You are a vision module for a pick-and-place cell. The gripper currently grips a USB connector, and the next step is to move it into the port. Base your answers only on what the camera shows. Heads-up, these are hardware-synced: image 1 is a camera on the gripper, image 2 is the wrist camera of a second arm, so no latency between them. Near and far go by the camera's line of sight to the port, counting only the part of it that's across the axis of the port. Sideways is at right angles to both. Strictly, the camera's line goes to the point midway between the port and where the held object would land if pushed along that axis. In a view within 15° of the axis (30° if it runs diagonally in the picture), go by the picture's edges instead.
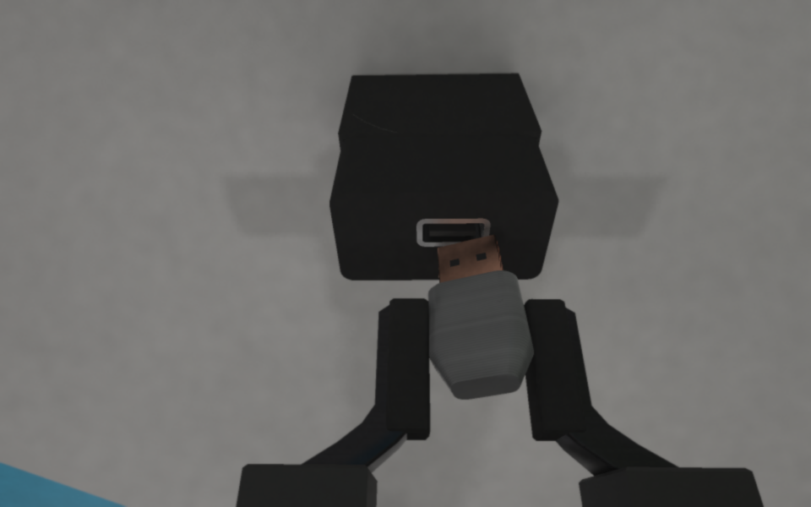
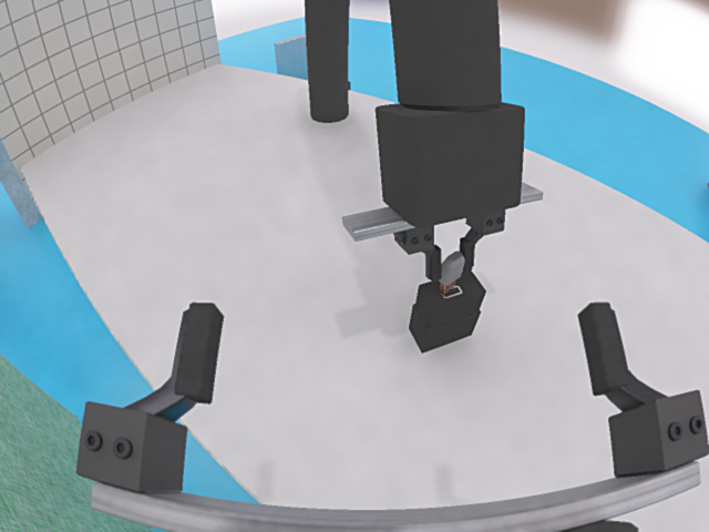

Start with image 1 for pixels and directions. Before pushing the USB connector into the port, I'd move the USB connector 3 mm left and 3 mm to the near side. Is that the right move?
No. Roll the USB connector 17° clockwise, as seen from its rear end. Then make that move, and guide it straight in.
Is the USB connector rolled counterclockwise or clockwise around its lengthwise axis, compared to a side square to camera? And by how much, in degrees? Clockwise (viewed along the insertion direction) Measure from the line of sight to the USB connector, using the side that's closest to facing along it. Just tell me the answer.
counterclockwise, 8°
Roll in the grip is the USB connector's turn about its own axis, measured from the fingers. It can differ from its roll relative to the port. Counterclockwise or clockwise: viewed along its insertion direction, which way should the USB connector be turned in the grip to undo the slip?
It should be turned clockwise in the grip.
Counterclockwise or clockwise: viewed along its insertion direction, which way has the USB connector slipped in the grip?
It has slipped counterclockwise in the grip.
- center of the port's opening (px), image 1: (453, 232)
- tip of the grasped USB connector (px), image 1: (468, 248)
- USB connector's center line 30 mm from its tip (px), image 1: (483, 374)
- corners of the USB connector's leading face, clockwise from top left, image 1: (437, 246), (494, 233), (499, 249), (442, 261)
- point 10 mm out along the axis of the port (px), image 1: (456, 266)
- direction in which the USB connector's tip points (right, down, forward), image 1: [0.01, -0.69, 0.73]
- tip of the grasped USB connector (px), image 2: (446, 288)
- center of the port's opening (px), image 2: (451, 292)
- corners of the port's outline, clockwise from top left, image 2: (441, 291), (457, 286), (460, 292), (445, 297)
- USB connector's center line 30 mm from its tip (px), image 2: (454, 258)
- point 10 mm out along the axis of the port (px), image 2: (454, 282)
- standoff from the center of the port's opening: 2 mm
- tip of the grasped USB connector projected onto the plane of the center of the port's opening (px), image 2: (446, 290)
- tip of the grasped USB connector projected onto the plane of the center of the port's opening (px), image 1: (467, 241)
